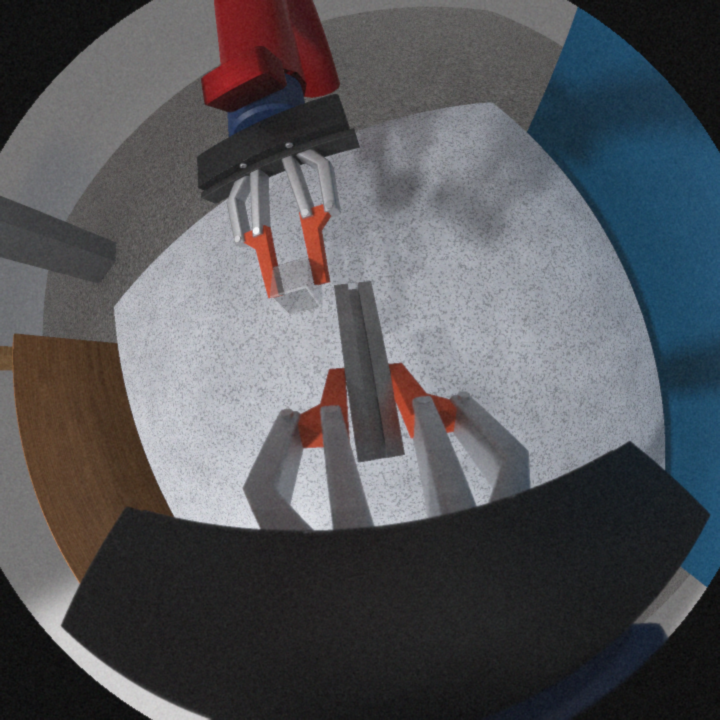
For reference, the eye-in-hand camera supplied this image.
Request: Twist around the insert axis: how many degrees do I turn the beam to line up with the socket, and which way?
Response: 15°, counterclockwise

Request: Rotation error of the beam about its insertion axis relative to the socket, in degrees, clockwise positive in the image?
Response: +15

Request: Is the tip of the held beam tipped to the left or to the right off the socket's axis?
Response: left

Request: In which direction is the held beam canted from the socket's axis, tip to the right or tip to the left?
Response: left

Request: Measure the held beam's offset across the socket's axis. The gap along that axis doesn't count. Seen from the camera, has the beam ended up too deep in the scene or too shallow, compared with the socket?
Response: Too shallow

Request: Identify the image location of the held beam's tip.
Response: [352, 293]

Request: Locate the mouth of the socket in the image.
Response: [296, 302]

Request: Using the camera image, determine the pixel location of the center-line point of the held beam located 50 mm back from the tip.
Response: [366, 378]

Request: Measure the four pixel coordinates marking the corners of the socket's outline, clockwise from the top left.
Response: [273, 297], [305, 288], [319, 306], [289, 314]

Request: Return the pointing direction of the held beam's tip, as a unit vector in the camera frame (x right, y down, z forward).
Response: [-0.15, -0.92, 0.35]

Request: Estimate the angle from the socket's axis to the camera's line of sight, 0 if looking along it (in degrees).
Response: 55°

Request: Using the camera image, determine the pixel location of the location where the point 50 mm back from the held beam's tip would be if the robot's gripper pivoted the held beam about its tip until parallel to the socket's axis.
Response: [361, 378]

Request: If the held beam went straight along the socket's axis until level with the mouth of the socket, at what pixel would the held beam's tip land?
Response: [352, 289]
